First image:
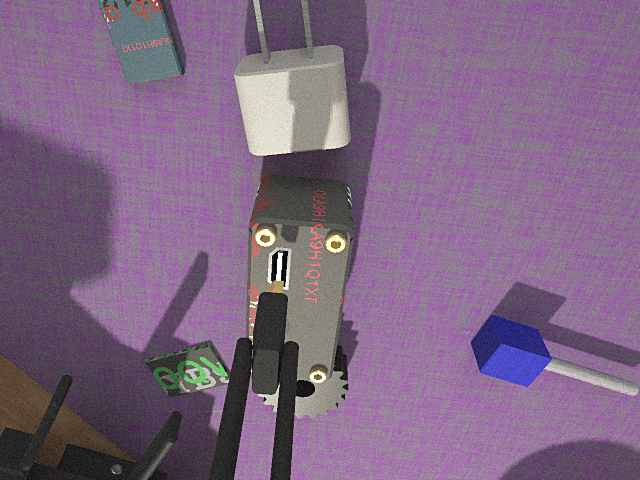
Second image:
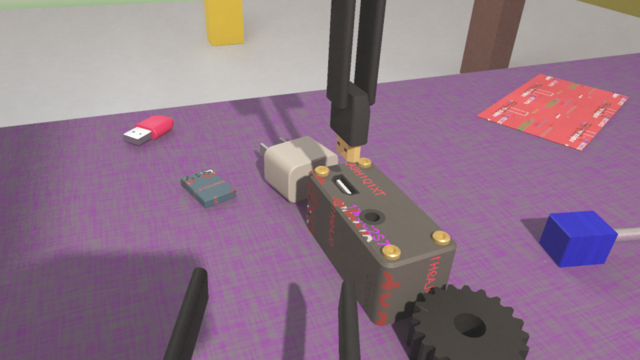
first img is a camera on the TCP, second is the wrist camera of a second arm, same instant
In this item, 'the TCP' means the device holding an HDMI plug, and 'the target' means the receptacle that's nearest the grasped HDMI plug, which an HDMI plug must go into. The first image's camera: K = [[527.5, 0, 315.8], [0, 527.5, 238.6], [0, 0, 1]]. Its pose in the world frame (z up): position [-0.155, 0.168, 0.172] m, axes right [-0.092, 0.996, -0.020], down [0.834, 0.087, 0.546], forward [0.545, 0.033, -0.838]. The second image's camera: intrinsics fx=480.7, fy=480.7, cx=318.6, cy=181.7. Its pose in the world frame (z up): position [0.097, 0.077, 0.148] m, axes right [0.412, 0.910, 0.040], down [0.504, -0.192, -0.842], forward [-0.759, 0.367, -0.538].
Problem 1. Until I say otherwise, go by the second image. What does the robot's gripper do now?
It's lined up and straight, so guide it straight in.
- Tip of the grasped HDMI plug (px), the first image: (275, 298)
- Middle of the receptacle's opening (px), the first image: (279, 268)
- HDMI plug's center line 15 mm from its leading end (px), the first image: (270, 333)
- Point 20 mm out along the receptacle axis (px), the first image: (273, 309)
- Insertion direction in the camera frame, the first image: [0.02, -0.55, 0.84]
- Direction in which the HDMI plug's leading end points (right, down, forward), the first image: [0.02, -0.55, 0.84]
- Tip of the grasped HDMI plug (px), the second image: (346, 154)
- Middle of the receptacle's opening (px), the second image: (343, 184)
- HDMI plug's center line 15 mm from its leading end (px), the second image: (348, 121)
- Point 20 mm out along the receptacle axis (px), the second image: (347, 143)
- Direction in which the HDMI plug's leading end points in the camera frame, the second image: [-0.04, 0.84, 0.54]
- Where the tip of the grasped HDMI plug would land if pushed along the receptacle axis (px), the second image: (343, 185)
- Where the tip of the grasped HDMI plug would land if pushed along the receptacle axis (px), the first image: (279, 268)

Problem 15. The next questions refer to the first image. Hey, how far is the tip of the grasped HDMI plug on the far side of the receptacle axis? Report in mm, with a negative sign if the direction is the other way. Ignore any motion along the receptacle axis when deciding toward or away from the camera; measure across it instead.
0.1
